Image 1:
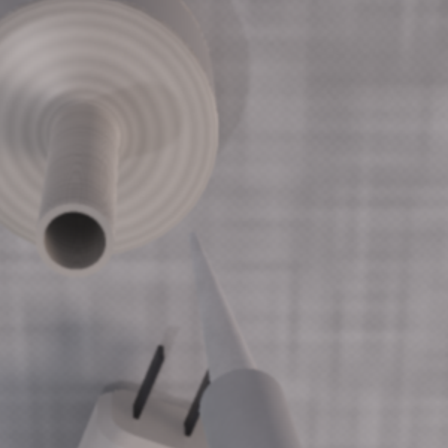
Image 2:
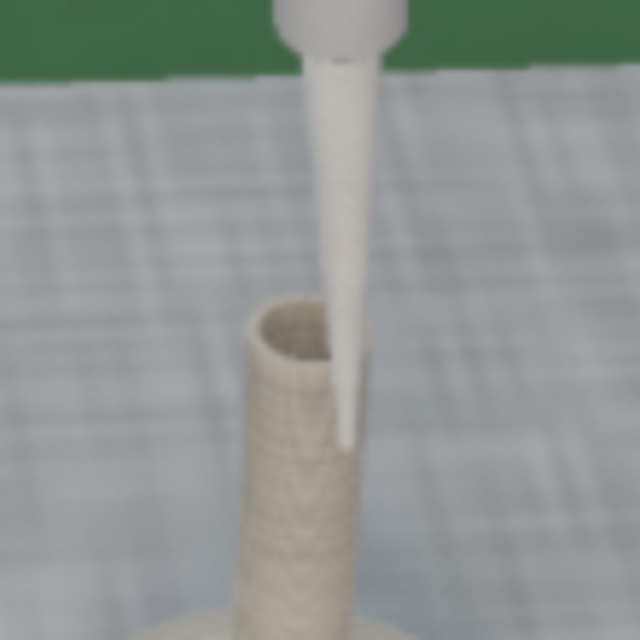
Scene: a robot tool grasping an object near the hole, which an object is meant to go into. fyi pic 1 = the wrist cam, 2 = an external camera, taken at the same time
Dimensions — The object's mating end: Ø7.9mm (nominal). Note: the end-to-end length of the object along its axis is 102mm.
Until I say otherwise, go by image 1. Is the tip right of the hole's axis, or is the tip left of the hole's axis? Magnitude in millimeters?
19.6 mm right
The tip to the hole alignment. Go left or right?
left
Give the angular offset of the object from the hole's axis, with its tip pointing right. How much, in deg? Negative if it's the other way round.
-6
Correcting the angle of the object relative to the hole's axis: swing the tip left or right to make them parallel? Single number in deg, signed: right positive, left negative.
6
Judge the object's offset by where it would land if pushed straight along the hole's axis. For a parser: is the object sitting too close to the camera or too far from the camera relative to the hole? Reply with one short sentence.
It is too close to the camera.
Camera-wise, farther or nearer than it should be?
Nearer
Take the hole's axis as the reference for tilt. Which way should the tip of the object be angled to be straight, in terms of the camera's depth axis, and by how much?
Away from the camera, 4°
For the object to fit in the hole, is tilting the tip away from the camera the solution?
Yes
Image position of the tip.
(193, 236)
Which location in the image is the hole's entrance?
(74, 240)
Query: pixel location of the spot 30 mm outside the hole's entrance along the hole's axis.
(67, 315)
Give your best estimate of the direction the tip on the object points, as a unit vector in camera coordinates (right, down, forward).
[-0.20, -0.58, 0.79]
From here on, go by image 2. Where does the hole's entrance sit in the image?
(309, 330)
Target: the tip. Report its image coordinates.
(347, 445)
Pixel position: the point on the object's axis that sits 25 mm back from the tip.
(344, 256)
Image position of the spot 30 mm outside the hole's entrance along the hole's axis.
(324, 81)
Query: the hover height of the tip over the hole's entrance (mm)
0.3
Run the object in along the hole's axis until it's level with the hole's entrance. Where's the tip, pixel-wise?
(347, 447)
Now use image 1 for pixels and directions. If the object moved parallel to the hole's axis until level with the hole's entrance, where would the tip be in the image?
(192, 235)
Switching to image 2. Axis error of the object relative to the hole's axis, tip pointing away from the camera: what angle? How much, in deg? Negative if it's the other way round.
7
